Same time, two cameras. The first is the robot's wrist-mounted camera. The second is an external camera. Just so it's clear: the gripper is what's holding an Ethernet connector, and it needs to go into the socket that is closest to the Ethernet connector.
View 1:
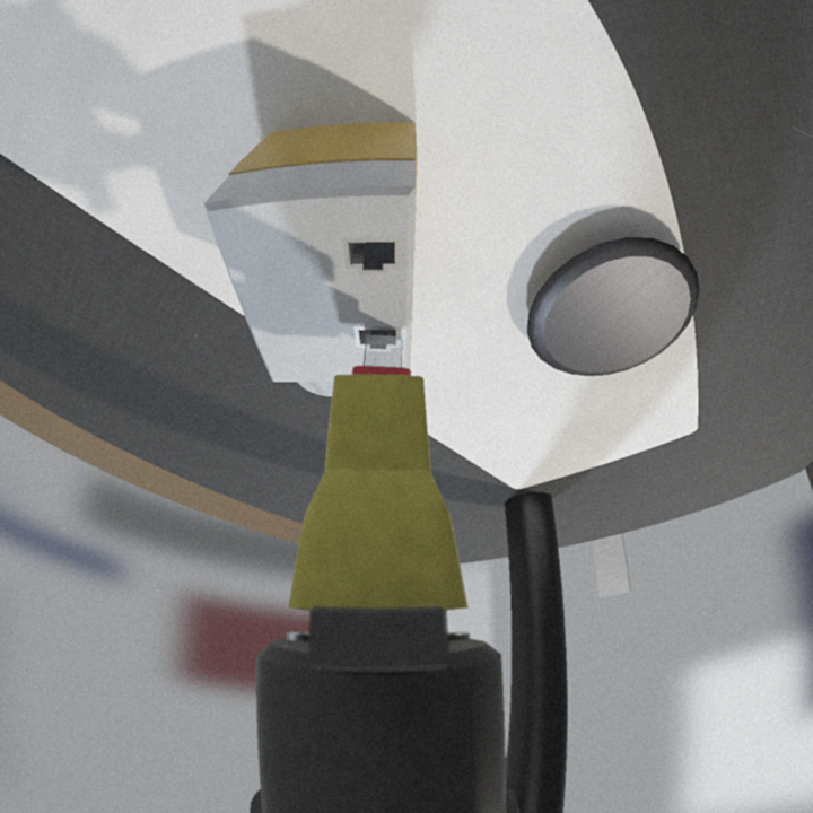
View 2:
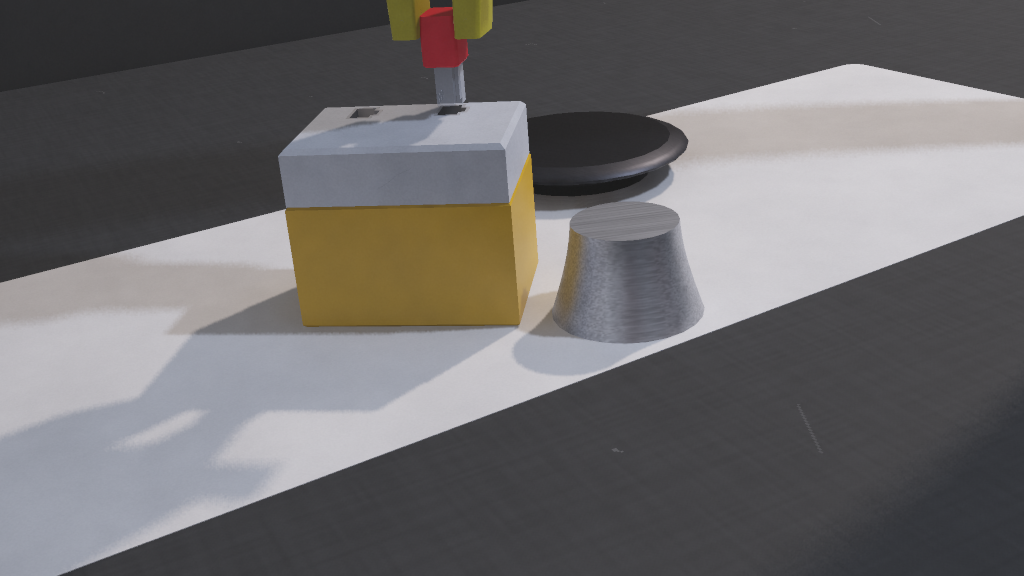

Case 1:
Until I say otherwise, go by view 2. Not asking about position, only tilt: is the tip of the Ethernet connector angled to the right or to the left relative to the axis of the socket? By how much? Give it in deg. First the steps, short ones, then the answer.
Tip at (450, 102)
30 mm back along its center line: (442, 21)
If it were straight, that would be at (442, 21)
The difference has a component of 0.0 px to the right
At about 2.77 px/mm, that's 0.0 / 2.77 = 0.0 mm
Its rear end leans asin(0.0 / 30) = 0° that way
Answer: 0 deg

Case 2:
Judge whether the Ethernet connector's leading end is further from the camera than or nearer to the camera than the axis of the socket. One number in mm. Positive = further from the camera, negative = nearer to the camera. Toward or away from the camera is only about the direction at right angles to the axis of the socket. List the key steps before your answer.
View 2: tip at (450, 102), socket at (449, 110)
View 1: tip at (384, 342), socket at (377, 337)
Let g be the gap along the axis, d the offset away from view 2's camera, and s the offset to the right in view 2
s ≈ 0.3 mm
In view 2 it looks 2.9 mm out along the axis: 0.97 g + 0.26 d = 2.9
In view 1 it looks 2.2 mm across the axis (right is positive): 0.95 d + 0.31 s = 2.2
Solving: g = 2.4 mm, d = 2.2 mm
Answer: 2.2

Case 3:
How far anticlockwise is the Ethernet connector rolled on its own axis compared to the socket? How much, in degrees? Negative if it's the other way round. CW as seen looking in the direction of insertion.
-4

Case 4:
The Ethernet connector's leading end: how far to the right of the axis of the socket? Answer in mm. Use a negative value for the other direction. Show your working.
Tip at (450, 102), socket at (449, 110)
Gap along the axis ≈ 2.4 mm
Pushed straight in, it lands at (450, 108)
Its miss has a component of 0.8 px to the right
Scale that way ≈ 2.7 px/mm
Offset = 0.8 / 2.7 = 0.3 mm
Answer: 0.3
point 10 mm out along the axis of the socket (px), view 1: (375, 360)
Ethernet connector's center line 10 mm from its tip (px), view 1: (382, 366)
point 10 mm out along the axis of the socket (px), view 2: (447, 83)
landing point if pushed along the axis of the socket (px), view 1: (384, 336)
